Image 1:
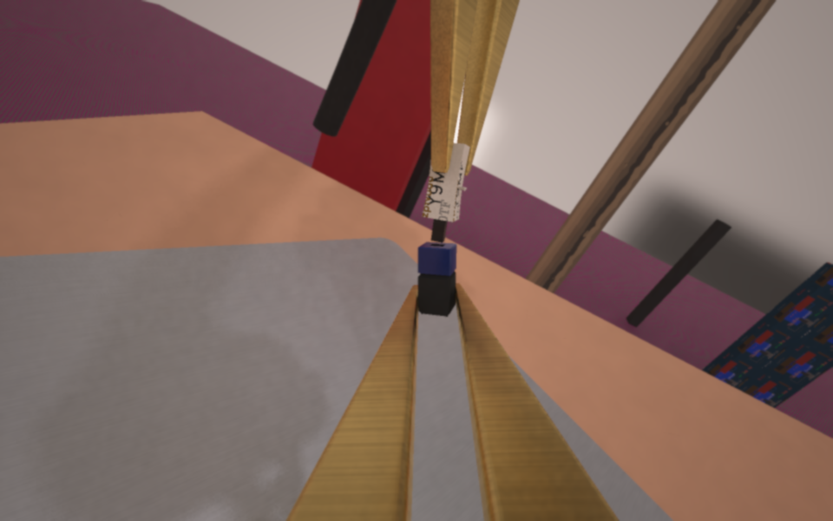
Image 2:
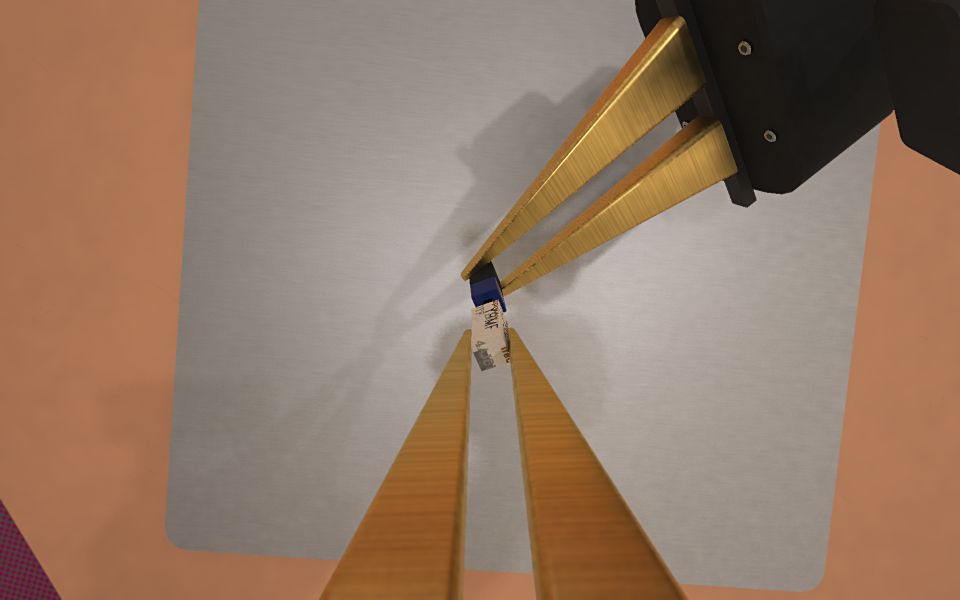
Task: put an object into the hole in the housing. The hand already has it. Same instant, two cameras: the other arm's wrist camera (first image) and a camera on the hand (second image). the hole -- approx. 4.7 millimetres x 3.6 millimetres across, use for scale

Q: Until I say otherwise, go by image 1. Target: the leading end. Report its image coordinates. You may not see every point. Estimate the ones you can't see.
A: [437, 241]
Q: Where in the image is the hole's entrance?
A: [437, 245]
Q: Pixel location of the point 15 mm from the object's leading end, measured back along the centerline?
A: [444, 196]
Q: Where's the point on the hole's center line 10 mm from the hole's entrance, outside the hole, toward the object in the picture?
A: [438, 215]
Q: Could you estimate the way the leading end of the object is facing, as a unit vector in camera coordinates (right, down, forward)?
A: [-0.13, 0.96, 0.24]
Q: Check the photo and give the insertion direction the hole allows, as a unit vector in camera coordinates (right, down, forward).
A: [0.00, 0.97, 0.23]
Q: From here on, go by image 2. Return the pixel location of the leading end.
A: [489, 306]
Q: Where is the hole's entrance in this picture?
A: [489, 304]
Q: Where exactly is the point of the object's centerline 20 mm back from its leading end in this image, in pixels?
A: [490, 333]
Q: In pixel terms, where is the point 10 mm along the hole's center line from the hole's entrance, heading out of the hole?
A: [491, 319]
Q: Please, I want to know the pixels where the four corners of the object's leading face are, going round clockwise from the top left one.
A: [483, 303], [491, 300], [495, 310], [487, 312]
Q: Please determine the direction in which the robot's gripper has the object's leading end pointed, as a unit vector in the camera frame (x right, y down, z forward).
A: [0.00, -0.42, 0.91]
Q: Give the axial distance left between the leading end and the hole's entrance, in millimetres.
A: 1.4
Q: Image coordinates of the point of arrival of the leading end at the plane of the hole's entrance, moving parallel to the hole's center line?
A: [488, 304]
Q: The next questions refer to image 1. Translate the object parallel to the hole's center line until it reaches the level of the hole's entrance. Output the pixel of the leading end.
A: [437, 245]
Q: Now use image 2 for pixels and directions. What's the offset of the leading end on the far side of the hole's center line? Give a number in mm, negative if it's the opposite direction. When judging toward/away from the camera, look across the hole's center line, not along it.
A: +0.1
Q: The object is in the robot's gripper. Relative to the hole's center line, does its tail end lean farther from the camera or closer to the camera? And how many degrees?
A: 7 degrees closer
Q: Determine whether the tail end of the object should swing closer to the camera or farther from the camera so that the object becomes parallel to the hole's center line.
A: farther
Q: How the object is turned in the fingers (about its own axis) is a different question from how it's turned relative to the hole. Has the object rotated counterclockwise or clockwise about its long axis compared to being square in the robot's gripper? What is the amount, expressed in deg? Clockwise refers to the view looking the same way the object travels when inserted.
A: 19 degrees counterclockwise
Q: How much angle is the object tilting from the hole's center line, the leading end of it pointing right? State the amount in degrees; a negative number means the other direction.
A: +3
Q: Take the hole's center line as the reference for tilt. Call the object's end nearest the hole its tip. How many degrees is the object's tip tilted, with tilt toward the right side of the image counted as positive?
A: 3°
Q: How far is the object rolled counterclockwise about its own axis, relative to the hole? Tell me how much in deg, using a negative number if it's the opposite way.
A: 0
